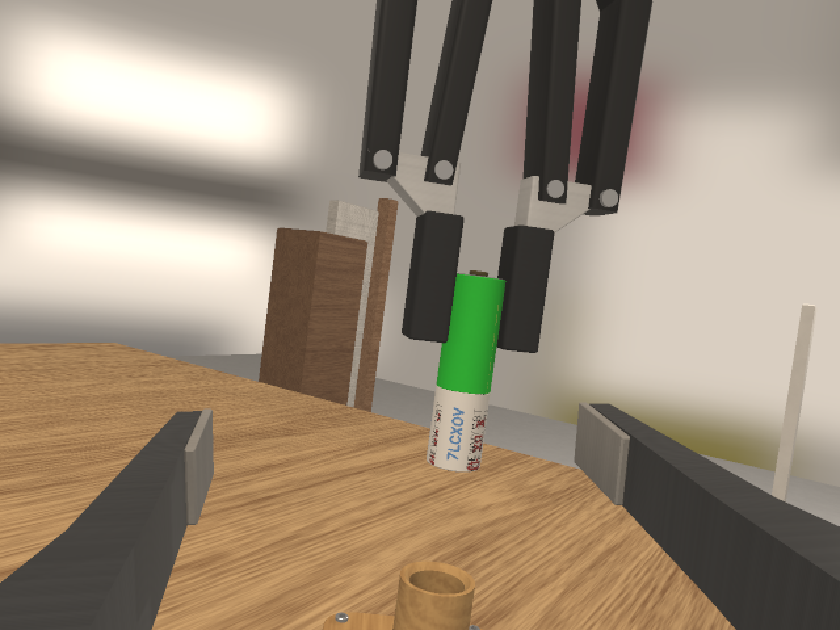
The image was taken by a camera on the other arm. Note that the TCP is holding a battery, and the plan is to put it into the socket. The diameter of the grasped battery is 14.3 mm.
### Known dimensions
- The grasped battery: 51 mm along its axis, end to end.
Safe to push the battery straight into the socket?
Yes. It's lined up and straight, so guide it straight in.
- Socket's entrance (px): (437, 577)
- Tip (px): (452, 464)
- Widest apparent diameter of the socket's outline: 56 px
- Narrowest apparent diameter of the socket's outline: 24 px
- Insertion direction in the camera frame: [-0.13, 0.99, 0.05]
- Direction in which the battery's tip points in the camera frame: [-0.13, 0.99, 0.05]
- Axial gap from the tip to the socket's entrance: 31 mm
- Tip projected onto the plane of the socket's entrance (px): (437, 577)
